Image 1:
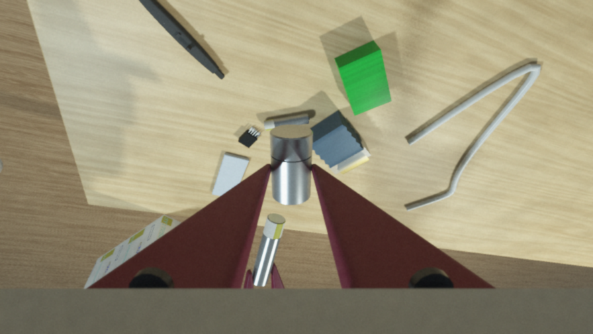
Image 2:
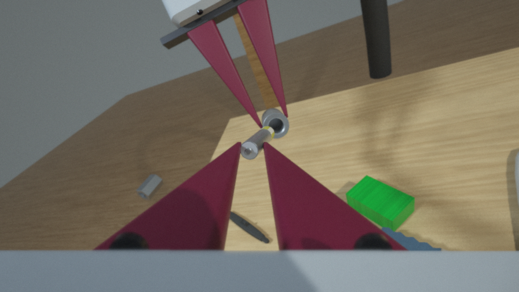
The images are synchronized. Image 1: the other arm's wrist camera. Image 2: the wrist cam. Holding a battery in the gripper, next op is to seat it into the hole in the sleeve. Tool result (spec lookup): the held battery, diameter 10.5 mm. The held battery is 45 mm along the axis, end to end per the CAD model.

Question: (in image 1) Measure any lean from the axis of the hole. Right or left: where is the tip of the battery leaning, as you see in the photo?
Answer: right
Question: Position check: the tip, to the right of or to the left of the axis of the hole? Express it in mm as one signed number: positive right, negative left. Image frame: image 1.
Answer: -8.0
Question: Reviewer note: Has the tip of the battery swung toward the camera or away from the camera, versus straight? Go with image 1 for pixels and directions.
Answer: The tip has swung 6° away from the camera.
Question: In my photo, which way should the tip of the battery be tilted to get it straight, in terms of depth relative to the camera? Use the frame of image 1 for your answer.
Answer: Toward the camera
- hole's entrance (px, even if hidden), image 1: [291, 194]
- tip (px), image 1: [276, 218]
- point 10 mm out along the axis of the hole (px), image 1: [291, 209]
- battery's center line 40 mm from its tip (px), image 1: [260, 274]
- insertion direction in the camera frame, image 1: [0.00, -0.89, -0.45]
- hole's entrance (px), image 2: [276, 126]
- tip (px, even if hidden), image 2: [267, 133]
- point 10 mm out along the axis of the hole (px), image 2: [277, 128]
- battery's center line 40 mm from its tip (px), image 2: [251, 148]
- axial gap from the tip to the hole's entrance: 14.7 mm
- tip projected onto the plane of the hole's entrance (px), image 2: [266, 129]
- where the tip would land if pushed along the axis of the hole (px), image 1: [275, 195]
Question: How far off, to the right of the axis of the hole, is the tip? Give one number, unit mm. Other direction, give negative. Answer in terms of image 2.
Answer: -7.7
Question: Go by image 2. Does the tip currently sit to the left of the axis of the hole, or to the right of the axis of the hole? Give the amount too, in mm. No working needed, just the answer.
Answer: left, 7.7 mm
